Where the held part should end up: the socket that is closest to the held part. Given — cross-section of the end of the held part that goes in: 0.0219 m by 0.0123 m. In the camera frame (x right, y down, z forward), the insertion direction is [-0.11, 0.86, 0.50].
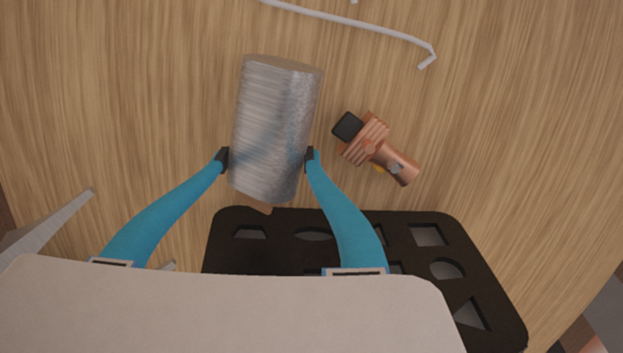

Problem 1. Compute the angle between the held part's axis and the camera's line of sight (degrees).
57 deg

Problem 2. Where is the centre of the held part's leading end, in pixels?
(258, 203)

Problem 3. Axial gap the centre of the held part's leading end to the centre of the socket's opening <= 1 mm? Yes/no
no

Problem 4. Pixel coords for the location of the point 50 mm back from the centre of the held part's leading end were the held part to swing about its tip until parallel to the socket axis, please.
(262, 118)

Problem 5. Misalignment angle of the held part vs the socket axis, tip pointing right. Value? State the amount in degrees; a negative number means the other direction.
-6

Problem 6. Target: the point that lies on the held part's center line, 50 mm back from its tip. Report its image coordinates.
(272, 118)

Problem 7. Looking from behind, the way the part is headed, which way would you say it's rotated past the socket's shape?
Clockwise.

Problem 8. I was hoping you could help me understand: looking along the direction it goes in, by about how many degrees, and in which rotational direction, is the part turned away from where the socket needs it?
31° clockwise

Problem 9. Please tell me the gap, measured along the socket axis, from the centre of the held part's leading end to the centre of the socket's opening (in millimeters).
20.7 mm

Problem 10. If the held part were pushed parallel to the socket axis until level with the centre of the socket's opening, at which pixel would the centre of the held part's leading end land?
(257, 231)

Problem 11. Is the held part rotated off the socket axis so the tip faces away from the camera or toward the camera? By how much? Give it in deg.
toward, 1 deg

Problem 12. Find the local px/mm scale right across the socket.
1.7

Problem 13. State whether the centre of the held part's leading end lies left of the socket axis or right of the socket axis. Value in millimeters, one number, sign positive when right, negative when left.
+4.3

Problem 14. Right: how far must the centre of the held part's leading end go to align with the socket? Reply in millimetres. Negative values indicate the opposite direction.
-4.3

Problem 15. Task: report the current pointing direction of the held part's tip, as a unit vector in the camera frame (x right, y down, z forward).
[-0.21, 0.86, 0.46]

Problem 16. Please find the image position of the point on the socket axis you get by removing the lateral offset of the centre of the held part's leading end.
(250, 202)

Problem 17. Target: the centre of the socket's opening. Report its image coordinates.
(250, 231)

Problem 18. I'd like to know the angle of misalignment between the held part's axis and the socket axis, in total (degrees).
6 deg
